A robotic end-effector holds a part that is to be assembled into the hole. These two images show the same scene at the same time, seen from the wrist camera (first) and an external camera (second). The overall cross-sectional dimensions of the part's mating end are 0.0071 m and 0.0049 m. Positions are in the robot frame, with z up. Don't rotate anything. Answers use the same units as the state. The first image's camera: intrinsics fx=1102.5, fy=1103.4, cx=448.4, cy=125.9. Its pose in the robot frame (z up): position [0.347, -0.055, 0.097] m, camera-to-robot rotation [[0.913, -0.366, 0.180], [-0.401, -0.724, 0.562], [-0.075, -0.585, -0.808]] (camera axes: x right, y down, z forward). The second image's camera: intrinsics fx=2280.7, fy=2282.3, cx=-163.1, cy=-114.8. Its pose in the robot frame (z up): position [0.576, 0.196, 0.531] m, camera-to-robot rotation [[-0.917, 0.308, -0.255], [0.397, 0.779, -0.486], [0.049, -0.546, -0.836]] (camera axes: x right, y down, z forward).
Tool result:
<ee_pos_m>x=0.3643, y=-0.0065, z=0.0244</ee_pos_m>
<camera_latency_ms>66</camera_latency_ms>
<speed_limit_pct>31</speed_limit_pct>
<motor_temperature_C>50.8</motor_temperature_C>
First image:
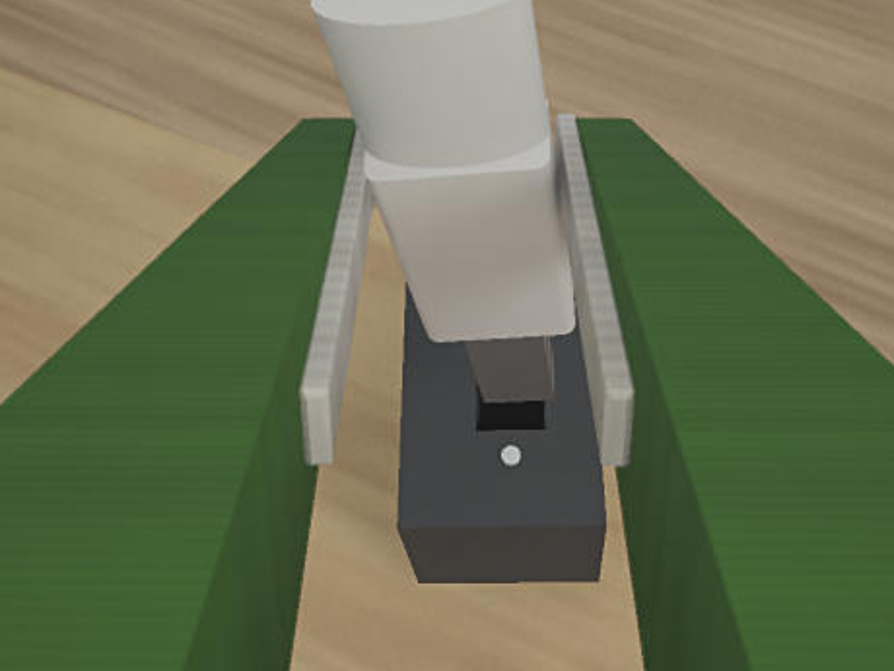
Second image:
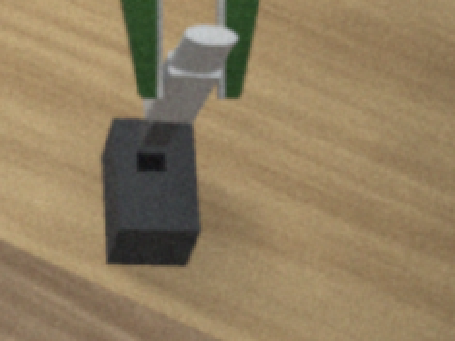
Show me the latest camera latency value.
66 ms
